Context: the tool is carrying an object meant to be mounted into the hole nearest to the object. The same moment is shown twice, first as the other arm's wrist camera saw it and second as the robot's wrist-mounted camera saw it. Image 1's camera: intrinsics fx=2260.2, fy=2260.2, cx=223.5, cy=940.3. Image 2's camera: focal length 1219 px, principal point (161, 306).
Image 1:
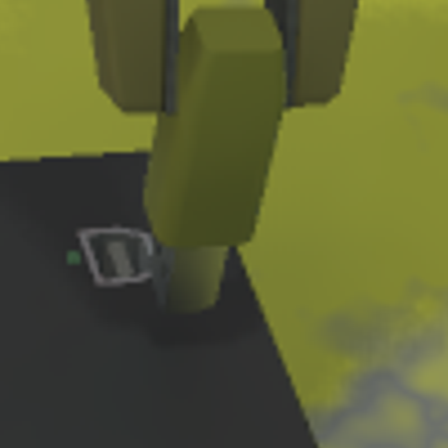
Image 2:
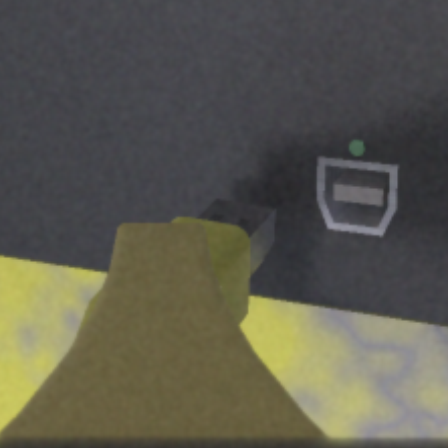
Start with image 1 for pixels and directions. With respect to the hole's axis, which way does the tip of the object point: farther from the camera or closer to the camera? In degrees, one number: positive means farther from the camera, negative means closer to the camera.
0

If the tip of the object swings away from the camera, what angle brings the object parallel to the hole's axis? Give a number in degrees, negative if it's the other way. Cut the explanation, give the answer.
0

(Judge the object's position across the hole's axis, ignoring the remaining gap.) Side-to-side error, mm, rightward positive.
9 mm

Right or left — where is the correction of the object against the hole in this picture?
Left

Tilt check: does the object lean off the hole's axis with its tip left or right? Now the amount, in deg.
0°

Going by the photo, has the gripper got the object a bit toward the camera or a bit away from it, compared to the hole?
A bit toward the camera, 10 mm.

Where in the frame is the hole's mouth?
(121, 255)

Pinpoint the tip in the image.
(182, 291)

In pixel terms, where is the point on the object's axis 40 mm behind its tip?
(237, 28)

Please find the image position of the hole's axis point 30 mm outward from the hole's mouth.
(153, 67)

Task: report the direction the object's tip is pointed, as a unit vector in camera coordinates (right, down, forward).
[-0.17, 0.51, 0.84]

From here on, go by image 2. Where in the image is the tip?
(245, 229)

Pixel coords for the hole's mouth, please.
(356, 197)

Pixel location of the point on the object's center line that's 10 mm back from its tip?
(216, 261)

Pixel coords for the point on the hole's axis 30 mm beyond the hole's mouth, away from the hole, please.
(276, 298)

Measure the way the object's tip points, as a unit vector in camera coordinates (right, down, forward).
[0.41, -0.44, 0.80]

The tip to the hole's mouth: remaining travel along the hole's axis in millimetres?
5 mm

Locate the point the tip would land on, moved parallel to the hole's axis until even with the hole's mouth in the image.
(260, 213)

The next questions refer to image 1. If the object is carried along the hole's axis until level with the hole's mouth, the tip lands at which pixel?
(176, 322)

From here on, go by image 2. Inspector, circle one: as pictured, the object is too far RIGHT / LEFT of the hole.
Left
